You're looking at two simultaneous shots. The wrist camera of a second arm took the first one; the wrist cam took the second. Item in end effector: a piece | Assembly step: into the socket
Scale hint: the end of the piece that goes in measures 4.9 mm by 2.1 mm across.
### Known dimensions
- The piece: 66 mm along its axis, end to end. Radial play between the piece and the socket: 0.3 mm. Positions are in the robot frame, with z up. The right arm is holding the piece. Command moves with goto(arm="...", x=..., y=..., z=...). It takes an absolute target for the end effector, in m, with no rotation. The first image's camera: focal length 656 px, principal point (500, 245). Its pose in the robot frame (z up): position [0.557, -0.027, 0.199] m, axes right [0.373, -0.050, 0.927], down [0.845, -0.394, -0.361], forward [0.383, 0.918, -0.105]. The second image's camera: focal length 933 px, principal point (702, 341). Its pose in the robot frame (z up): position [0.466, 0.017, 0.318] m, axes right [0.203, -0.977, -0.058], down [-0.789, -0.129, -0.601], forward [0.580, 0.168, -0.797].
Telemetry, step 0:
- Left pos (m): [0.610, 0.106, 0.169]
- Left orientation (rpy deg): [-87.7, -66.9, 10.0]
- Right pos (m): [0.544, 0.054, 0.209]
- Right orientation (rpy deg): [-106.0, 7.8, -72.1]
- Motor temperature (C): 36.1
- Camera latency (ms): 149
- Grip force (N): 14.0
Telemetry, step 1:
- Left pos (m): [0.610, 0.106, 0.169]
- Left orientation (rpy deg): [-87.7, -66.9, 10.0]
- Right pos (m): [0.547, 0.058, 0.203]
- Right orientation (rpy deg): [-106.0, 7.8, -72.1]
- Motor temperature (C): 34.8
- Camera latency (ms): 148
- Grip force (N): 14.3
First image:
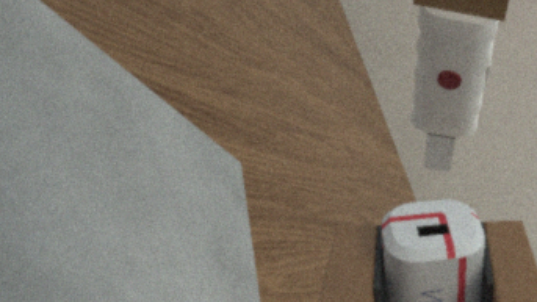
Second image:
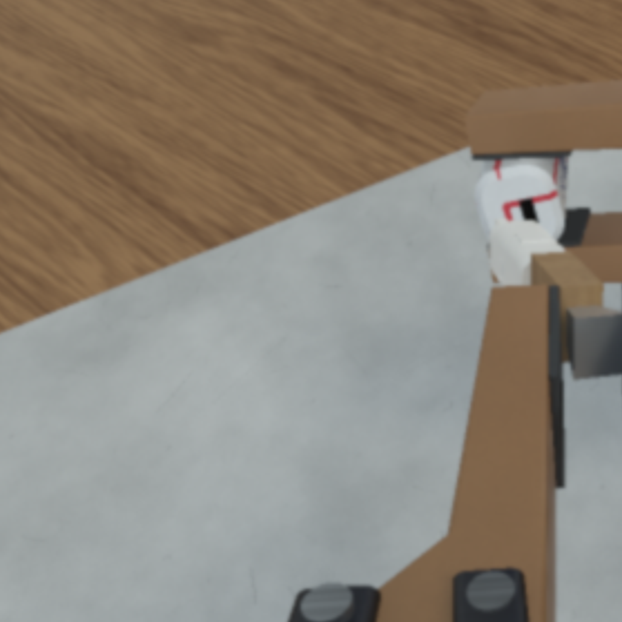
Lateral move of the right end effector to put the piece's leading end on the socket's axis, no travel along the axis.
goto(arm="right", x=0.548, y=0.053, z=0.202)
